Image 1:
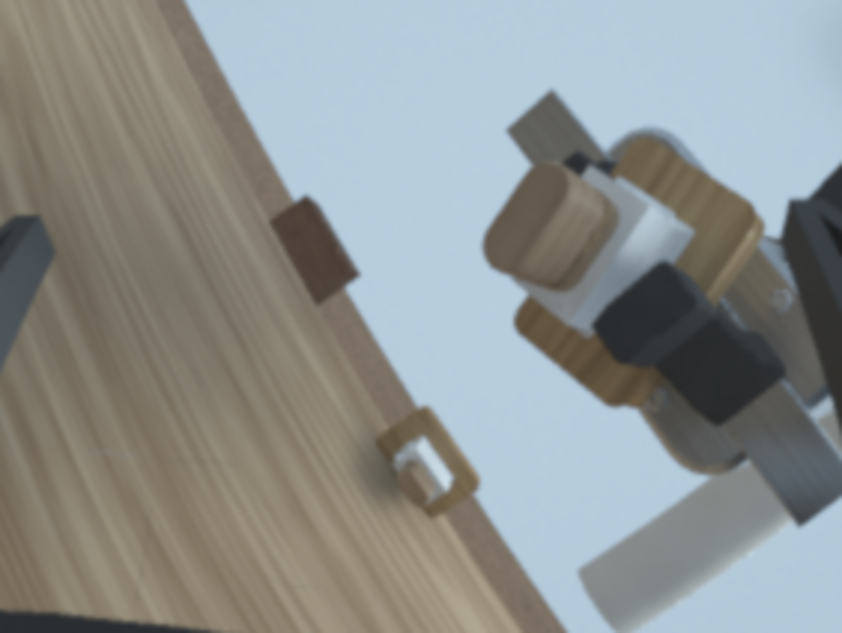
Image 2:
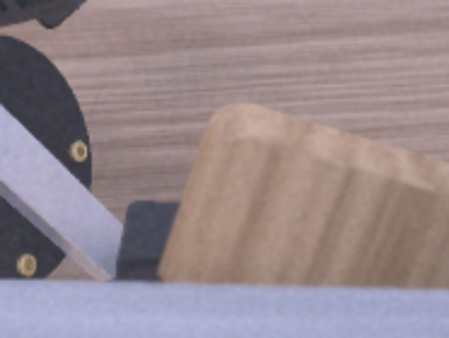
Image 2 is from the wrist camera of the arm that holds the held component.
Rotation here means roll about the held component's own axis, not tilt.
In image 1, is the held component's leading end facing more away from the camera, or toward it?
Toward

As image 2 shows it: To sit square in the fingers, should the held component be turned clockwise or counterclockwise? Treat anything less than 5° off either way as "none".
Counterclockwise

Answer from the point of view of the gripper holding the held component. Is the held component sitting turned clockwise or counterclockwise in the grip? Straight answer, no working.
Clockwise

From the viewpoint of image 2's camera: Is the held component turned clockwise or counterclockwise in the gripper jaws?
Clockwise
